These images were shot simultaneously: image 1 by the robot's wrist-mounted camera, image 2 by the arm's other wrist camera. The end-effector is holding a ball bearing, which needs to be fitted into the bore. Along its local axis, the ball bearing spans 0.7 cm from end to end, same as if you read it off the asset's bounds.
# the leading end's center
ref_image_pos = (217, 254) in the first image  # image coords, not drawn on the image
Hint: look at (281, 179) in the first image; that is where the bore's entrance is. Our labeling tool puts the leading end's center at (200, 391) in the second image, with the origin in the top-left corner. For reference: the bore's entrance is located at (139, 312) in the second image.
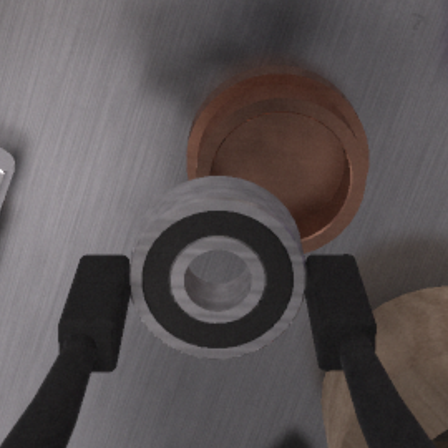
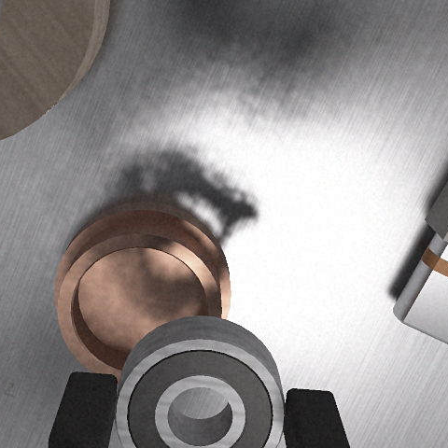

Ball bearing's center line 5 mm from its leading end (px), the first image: (217, 272)
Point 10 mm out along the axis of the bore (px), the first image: (285, 203)
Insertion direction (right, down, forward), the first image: [-0.02, -0.22, 0.97]
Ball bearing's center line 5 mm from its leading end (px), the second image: (200, 408)
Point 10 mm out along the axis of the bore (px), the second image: (135, 335)
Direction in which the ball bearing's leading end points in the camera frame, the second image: [-0.02, -0.22, 0.97]
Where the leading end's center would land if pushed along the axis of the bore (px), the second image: (200, 317)
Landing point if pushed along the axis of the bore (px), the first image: (218, 179)

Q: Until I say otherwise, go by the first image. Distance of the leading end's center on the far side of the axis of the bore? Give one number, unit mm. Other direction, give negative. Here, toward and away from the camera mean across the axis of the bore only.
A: -1.1

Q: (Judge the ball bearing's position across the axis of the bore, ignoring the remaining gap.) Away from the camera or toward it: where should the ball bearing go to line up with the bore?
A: Away from it

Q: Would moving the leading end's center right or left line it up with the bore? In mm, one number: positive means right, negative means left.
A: 11.0

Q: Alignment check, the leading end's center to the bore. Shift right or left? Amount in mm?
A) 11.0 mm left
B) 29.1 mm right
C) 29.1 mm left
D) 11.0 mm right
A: D
